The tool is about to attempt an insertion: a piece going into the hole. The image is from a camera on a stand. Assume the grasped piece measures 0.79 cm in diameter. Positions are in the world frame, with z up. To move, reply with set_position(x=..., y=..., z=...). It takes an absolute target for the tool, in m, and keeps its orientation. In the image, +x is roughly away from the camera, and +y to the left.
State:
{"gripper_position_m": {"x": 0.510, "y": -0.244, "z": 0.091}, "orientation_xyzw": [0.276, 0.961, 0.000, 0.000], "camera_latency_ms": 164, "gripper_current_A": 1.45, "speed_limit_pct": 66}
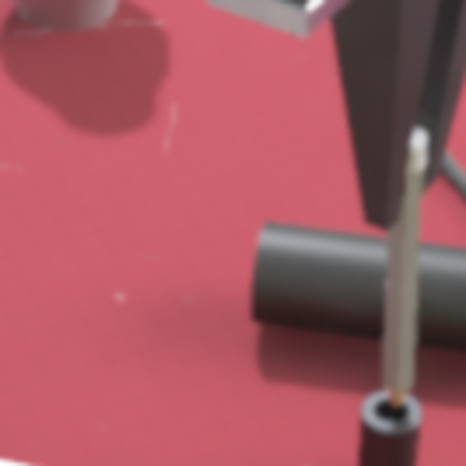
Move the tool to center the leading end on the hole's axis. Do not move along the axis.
set_position(x=0.509, y=-0.243, z=0.091)
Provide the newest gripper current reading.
1.45 A
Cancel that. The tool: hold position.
set_position(x=0.510, y=-0.244, z=0.091)
